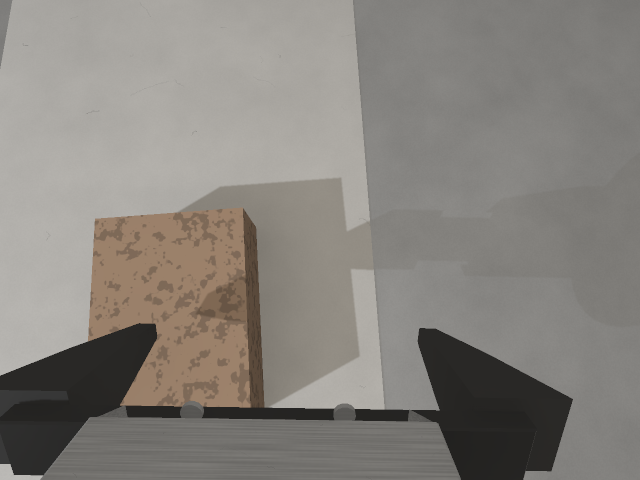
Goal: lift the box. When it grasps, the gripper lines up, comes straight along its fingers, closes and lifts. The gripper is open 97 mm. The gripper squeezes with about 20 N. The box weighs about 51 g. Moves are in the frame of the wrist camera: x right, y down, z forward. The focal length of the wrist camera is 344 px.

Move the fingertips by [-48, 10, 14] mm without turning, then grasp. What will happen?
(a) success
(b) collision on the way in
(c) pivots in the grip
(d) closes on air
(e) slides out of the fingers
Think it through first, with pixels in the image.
Open fingertips: [57, 346] and [293, 350]
Their height above the table: 31 mm
Way in: clear.
The fingers overlap it by 6 mm from their tips.
Width at the pads: 64 mm
Once gripped, the pads press on it about 5° from head-on.
Weight: about 51 g
Center of mass: [184, 319]
The pads can hold that.
Answer: a
